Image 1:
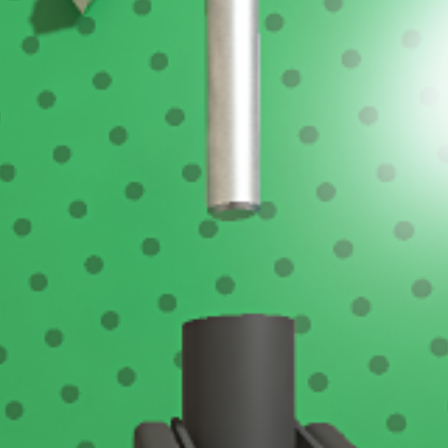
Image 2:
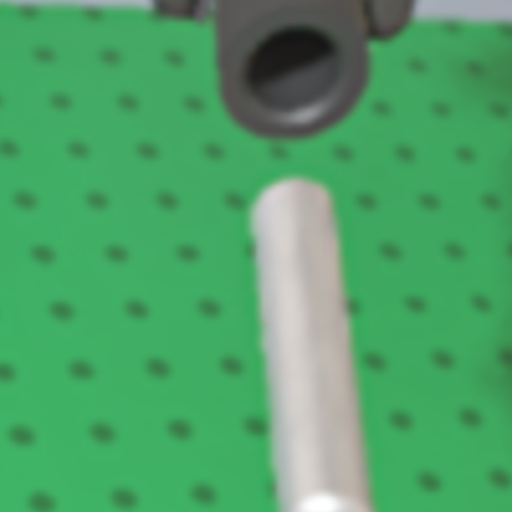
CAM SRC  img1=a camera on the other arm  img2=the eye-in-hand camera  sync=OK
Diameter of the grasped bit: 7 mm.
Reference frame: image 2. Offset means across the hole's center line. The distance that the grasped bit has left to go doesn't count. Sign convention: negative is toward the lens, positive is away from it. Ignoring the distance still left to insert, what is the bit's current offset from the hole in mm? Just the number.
3.3
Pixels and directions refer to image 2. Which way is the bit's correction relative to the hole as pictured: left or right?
Right
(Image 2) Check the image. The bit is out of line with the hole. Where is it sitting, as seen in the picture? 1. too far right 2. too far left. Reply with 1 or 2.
2
